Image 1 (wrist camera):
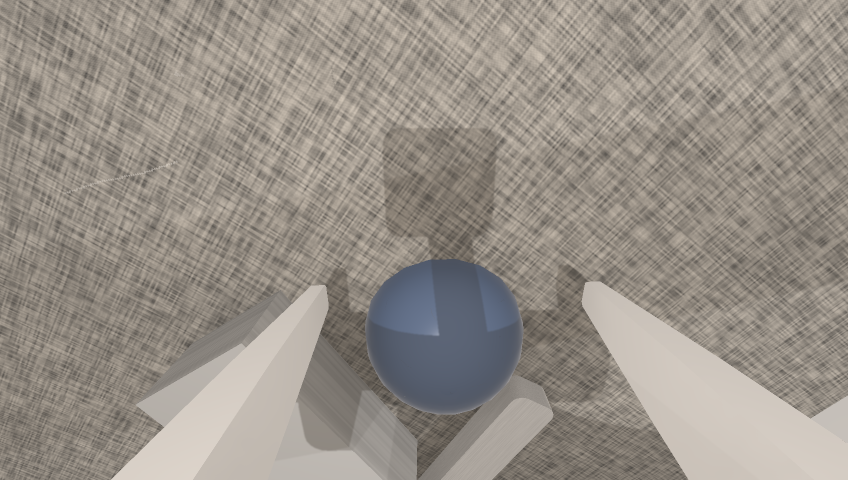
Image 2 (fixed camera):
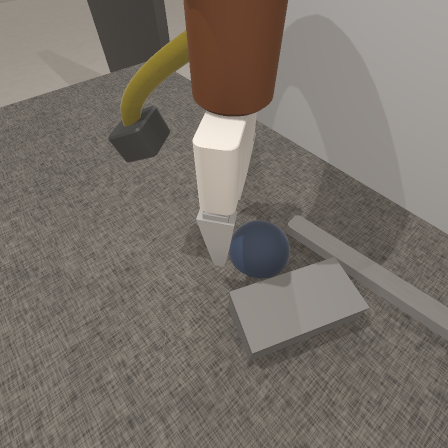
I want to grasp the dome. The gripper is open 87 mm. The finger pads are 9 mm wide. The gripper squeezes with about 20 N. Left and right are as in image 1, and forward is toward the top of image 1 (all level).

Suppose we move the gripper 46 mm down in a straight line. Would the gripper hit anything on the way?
Yes.
